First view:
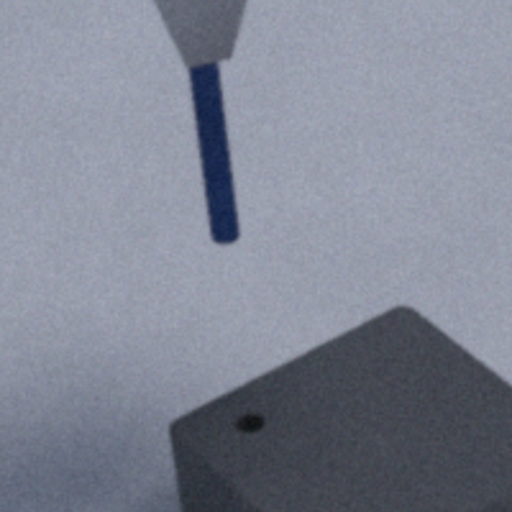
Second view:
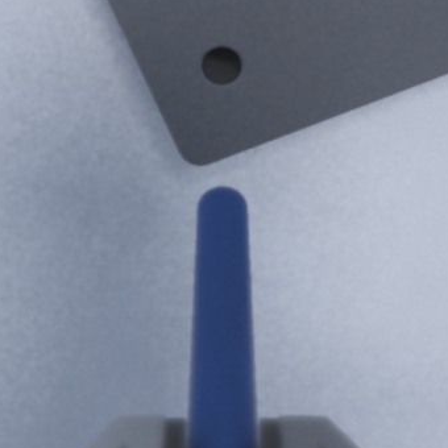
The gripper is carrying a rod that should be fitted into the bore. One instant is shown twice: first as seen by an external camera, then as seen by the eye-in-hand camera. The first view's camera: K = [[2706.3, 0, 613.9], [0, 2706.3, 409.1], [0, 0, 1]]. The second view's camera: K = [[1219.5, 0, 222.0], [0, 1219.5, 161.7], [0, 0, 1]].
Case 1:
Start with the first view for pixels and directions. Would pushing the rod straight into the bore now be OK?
Yes. It's lined up and straight, so push it straight in.
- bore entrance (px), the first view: (249, 422)
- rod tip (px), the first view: (225, 235)
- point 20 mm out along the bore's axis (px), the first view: (237, 330)
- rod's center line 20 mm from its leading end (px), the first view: (212, 132)
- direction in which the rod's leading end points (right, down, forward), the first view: [0.01, 0.76, 0.65]
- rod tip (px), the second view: (222, 209)
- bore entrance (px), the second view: (221, 67)
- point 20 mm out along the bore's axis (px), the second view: (221, 129)
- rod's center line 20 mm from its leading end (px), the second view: (222, 322)
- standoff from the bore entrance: 39.6 mm
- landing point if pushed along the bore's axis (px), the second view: (222, 66)
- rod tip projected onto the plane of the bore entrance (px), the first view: (249, 422)
